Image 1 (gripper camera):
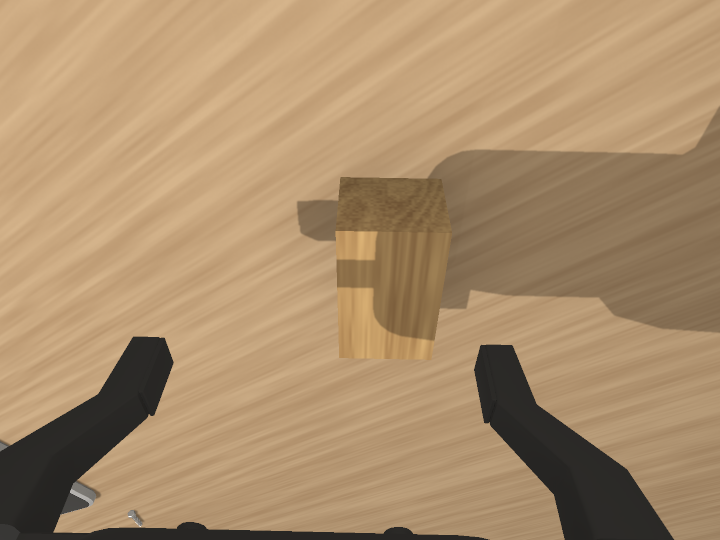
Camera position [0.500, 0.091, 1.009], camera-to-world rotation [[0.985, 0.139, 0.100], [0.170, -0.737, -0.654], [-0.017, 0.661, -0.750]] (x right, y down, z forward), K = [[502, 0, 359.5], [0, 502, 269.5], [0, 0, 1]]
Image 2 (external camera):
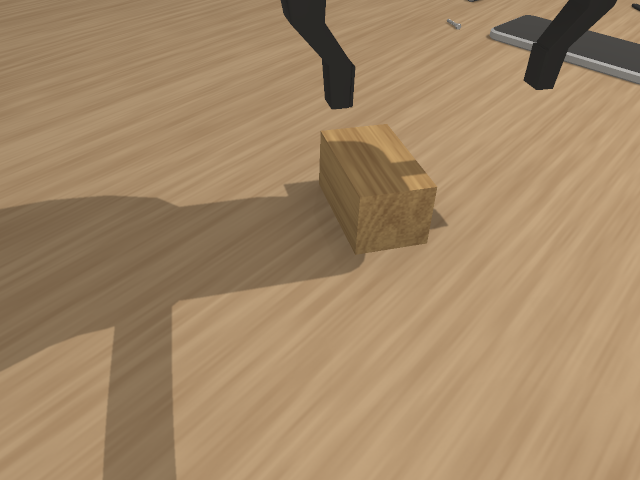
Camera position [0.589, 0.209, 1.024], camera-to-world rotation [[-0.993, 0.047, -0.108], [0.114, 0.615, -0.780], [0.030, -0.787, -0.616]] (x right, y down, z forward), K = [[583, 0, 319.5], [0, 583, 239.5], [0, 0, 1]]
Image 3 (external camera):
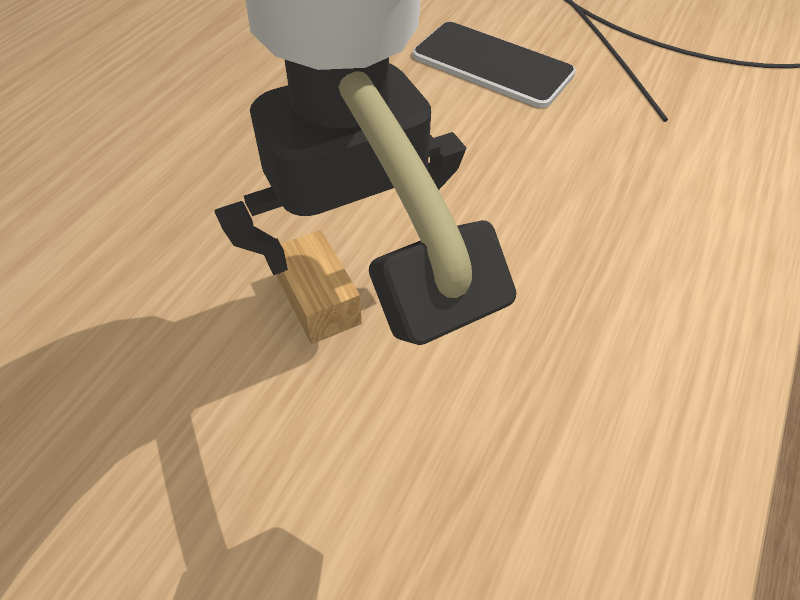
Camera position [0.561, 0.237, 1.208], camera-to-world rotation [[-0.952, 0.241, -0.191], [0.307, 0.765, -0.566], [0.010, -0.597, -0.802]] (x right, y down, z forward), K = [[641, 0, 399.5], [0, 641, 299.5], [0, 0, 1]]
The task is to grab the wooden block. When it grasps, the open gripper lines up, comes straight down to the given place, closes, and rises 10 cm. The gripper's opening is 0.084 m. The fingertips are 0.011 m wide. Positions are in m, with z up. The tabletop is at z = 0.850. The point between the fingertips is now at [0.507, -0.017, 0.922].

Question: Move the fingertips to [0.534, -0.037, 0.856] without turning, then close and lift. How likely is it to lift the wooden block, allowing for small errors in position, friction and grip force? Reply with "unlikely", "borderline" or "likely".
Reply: likely

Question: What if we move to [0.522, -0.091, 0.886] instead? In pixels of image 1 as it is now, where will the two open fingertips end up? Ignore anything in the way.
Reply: [243, 398] and [441, 403]

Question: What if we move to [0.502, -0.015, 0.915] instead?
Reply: [156, 324] and [458, 331]

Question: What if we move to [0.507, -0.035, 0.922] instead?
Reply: [173, 390] and [457, 397]

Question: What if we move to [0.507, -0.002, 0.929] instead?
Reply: [155, 332] and [502, 340]
